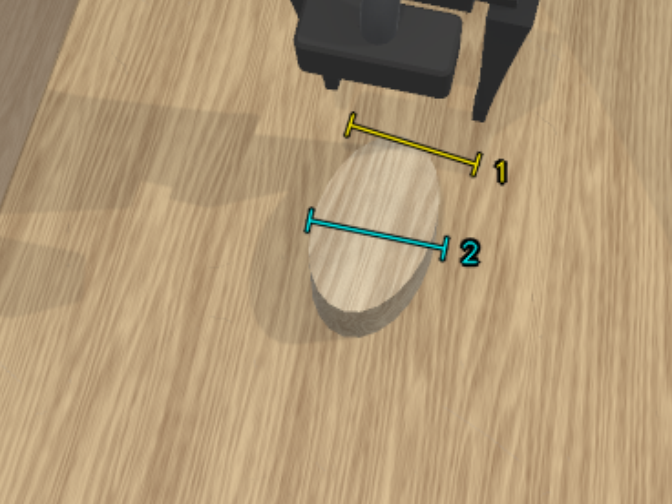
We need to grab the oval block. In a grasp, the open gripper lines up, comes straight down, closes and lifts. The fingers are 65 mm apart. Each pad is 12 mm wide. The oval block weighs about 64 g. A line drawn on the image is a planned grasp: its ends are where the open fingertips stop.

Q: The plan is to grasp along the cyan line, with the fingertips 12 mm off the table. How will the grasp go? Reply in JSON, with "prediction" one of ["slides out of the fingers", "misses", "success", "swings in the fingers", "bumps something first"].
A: {"prediction": "success"}
